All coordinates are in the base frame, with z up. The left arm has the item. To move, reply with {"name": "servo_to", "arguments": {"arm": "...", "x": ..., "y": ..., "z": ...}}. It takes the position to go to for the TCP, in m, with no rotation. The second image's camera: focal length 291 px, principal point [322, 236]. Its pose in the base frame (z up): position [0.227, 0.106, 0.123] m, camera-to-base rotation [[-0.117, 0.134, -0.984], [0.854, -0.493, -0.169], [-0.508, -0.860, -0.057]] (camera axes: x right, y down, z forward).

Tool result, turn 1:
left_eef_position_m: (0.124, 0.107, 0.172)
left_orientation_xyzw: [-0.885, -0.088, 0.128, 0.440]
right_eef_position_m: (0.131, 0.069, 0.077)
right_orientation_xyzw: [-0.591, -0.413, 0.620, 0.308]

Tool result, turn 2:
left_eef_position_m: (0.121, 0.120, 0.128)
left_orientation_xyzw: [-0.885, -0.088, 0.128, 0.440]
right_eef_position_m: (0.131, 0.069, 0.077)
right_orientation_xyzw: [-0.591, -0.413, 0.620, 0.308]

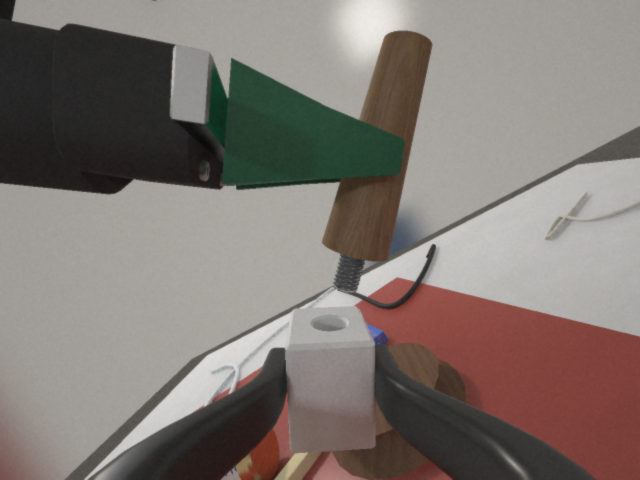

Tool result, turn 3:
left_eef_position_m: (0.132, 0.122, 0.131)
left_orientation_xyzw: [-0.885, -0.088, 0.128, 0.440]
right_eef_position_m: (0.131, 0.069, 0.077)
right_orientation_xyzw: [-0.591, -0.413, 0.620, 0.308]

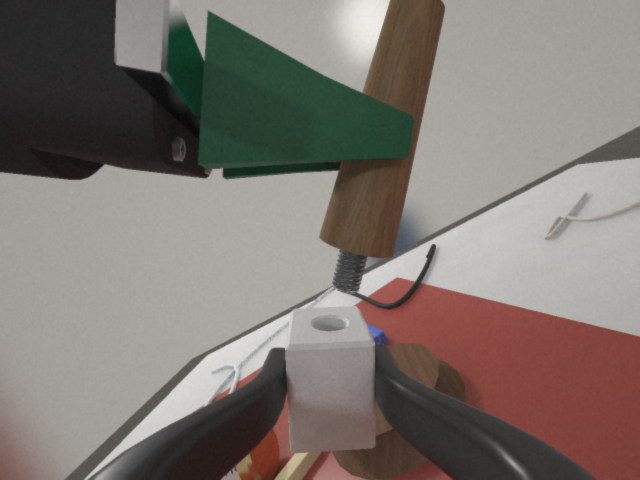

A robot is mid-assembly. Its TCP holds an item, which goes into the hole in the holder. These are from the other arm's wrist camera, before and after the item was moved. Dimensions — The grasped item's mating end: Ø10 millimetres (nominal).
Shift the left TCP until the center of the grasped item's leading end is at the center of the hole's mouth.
{"name": "servo_to", "arguments": {"arm": "left", "x": 0.134, "y": 0.112, "z": 0.123}}
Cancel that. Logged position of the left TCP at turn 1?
(0.124, 0.107, 0.172)
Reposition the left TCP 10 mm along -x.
{"name": "servo_to", "arguments": {"arm": "left", "x": 0.122, "y": 0.122, "z": 0.131}}
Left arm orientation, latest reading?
[-0.885, -0.088, 0.128, 0.440]
